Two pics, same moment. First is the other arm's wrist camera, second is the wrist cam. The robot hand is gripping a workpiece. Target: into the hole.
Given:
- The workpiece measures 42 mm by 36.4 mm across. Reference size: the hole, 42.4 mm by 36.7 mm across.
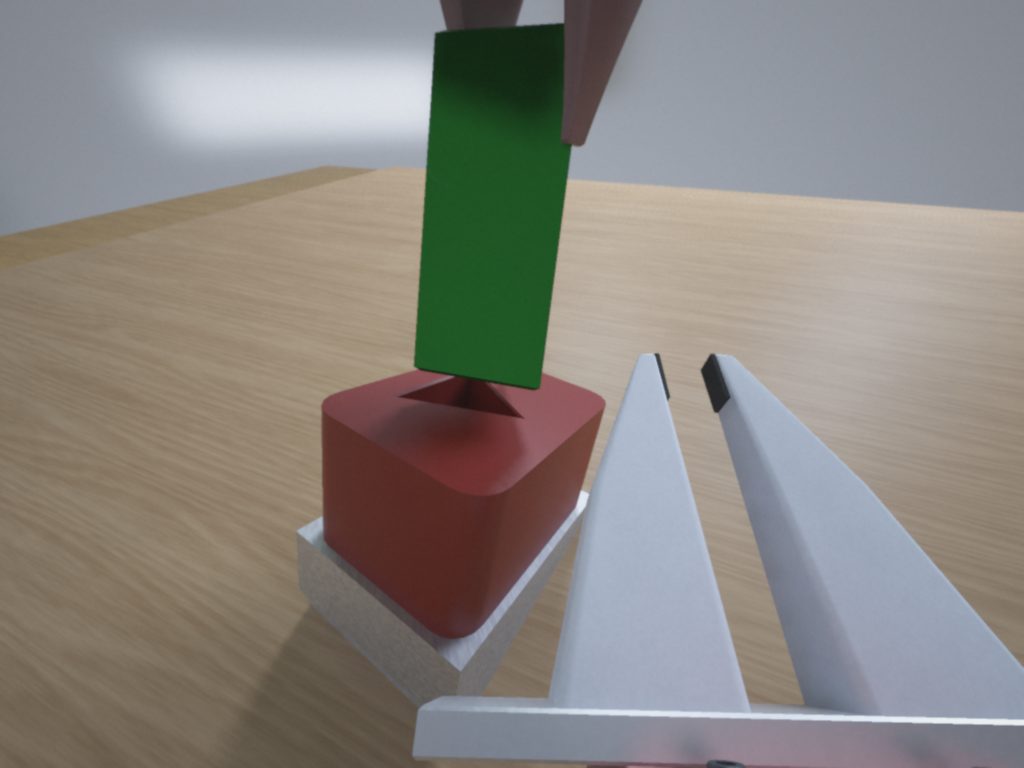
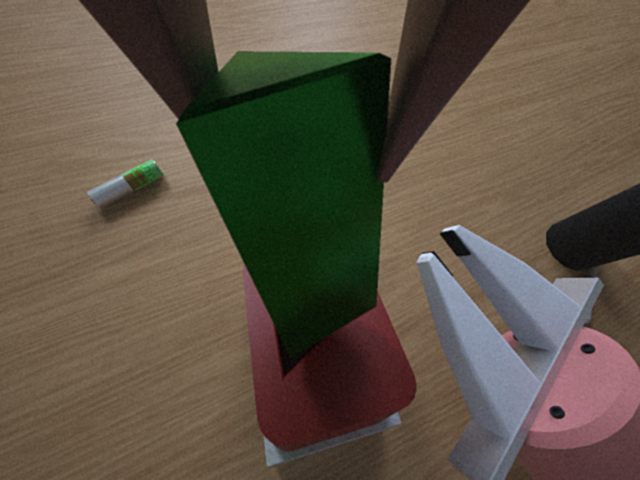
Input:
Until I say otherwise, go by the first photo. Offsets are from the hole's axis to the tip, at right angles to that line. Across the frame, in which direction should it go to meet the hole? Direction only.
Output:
left
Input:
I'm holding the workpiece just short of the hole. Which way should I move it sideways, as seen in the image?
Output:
Left.
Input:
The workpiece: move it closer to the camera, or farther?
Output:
Farther
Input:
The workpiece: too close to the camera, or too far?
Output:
Too close
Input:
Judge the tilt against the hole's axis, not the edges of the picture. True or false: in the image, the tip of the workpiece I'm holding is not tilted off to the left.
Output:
True
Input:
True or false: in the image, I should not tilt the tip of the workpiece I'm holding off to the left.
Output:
False
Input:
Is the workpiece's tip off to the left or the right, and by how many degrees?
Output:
The right, 3°
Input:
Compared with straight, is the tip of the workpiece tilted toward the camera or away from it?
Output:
The tip is tilted 10° toward the camera.
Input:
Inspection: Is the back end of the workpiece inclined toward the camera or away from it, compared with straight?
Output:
The back end is inclined 10° away from the camera.
